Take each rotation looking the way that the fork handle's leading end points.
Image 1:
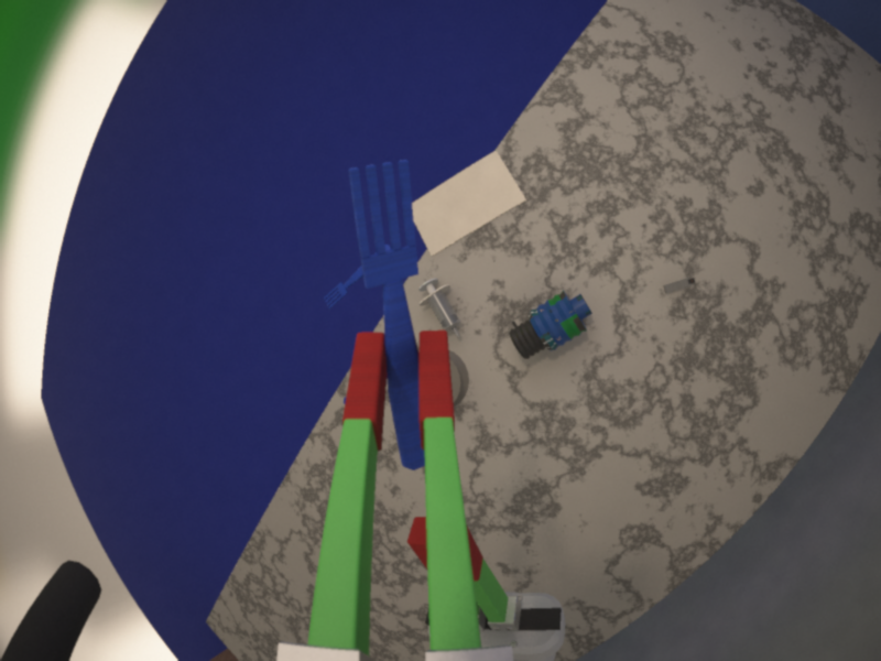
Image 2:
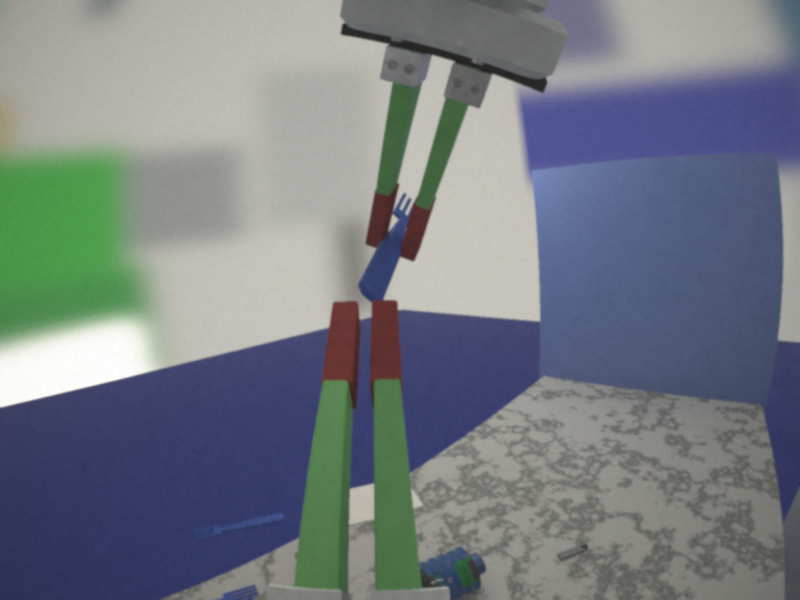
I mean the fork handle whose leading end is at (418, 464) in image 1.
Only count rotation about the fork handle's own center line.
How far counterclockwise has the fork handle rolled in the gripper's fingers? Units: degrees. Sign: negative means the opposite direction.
28
